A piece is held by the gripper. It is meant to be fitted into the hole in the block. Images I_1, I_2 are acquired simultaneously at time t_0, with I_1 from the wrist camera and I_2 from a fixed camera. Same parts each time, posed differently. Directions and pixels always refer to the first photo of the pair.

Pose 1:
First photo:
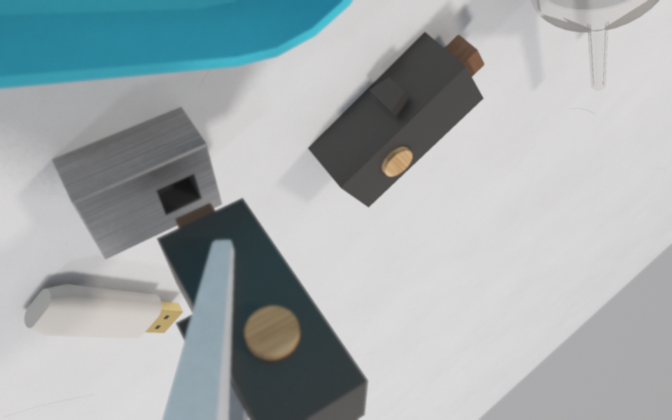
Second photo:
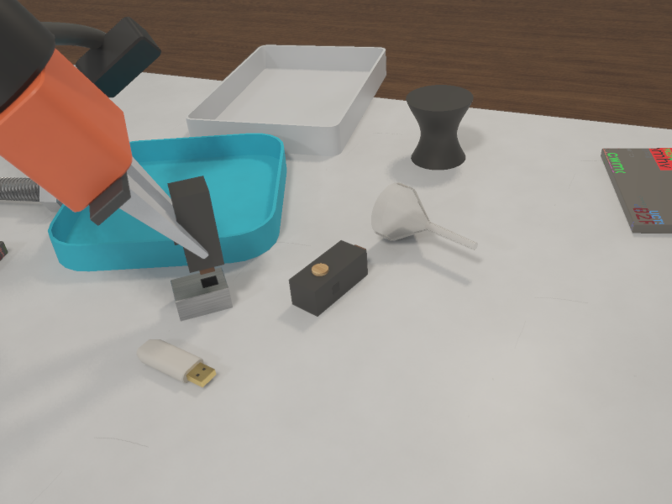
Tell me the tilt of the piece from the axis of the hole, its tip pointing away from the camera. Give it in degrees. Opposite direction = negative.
0
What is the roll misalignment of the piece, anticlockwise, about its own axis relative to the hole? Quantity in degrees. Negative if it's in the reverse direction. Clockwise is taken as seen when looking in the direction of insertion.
0
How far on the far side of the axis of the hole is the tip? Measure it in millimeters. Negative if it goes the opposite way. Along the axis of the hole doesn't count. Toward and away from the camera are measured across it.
0.0

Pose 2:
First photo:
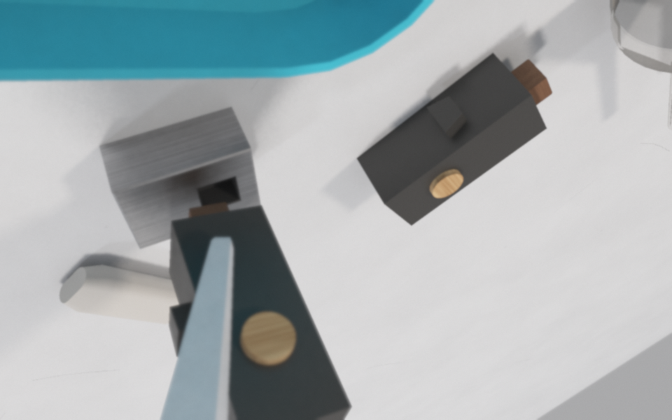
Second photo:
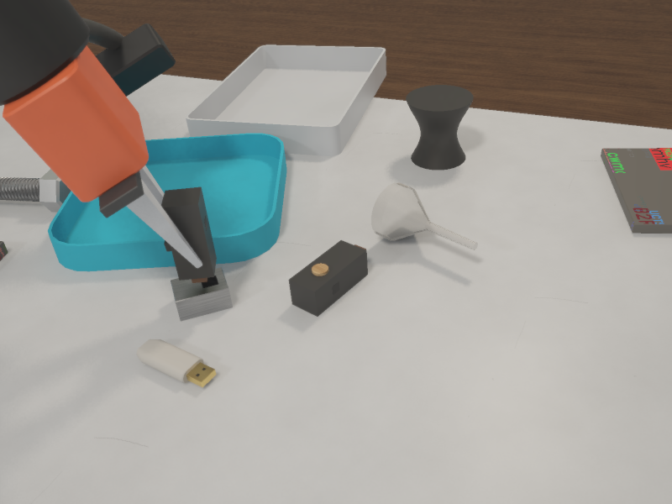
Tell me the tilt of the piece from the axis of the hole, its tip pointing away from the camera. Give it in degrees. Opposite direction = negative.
0
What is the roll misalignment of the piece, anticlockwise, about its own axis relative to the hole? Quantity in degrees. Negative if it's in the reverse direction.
-14
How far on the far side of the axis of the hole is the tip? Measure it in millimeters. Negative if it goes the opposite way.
0.3

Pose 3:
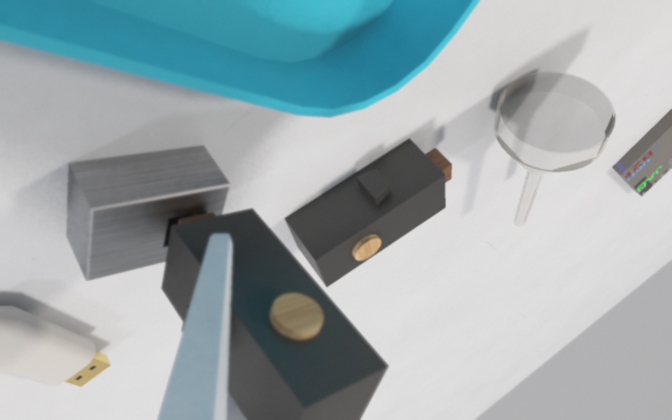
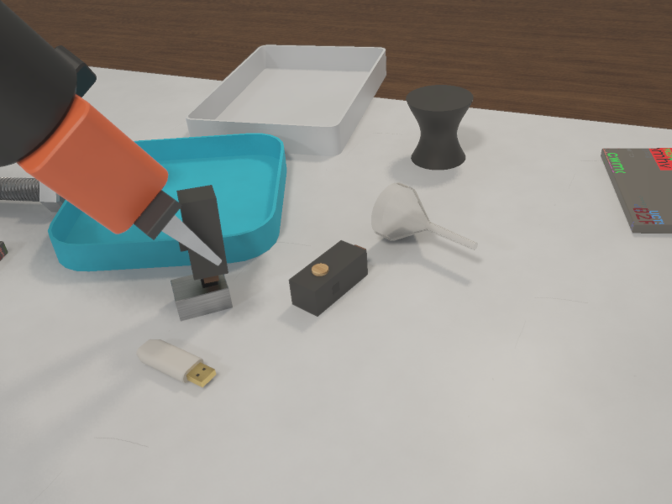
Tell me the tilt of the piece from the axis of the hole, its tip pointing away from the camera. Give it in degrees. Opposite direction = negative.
3
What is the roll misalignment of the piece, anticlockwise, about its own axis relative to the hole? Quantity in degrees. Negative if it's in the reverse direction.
-2
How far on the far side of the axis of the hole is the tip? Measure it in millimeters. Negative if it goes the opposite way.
-0.2

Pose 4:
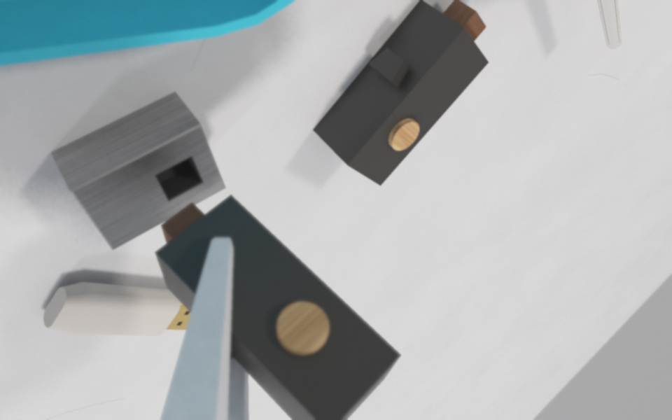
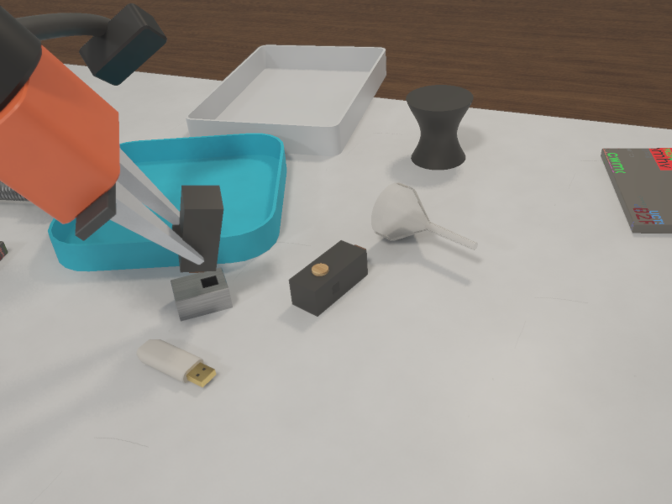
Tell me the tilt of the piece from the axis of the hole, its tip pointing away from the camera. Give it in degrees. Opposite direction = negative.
-16
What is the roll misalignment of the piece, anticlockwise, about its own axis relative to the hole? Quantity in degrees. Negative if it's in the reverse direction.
-4
